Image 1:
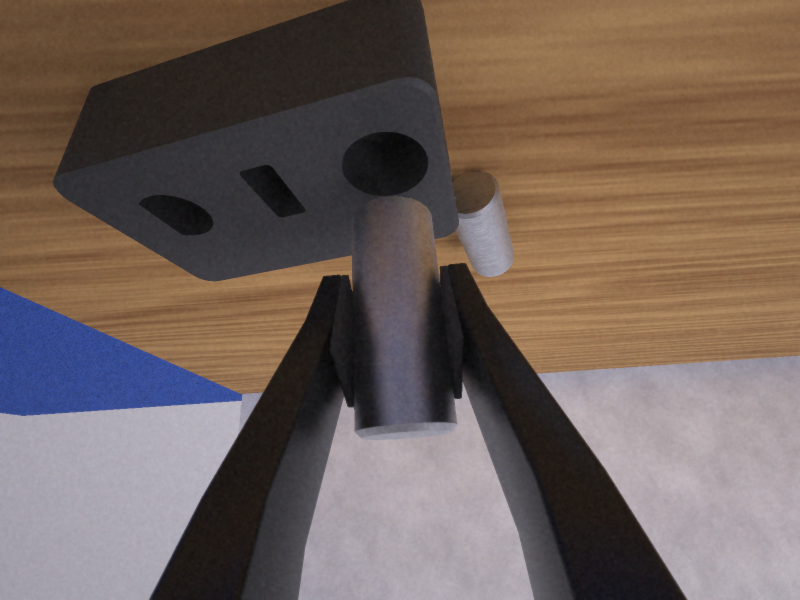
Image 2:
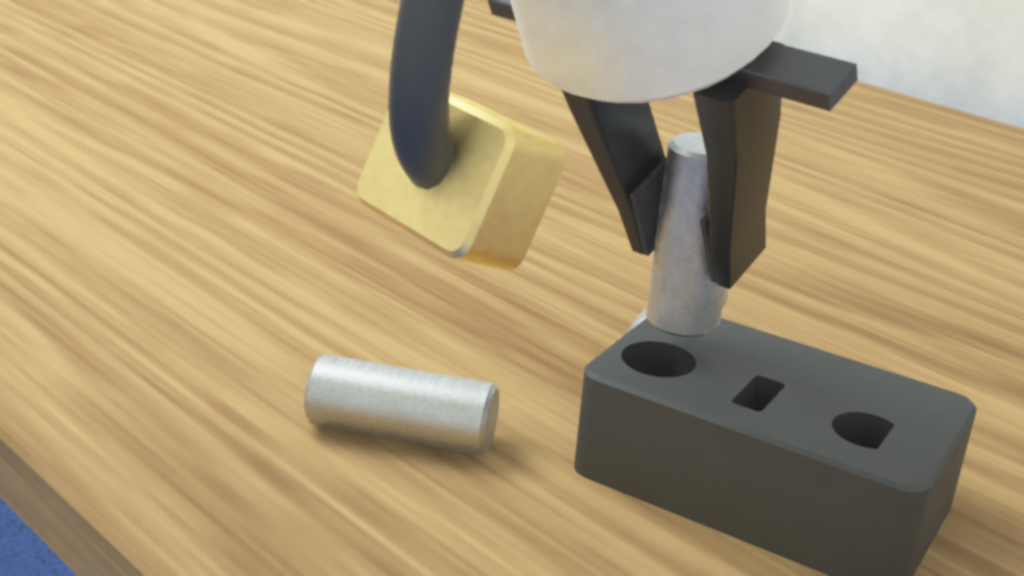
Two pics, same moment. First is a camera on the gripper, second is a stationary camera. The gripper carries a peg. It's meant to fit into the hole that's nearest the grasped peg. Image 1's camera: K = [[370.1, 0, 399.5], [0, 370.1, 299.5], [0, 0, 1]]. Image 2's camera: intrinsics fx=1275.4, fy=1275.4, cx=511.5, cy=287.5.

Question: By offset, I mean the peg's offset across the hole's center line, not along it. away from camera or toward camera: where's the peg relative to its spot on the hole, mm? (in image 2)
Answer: away from camera, 9.5 mm
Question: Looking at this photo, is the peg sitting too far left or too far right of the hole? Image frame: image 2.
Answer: It's sitting too far right.
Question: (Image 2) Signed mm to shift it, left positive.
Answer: 5.7 mm
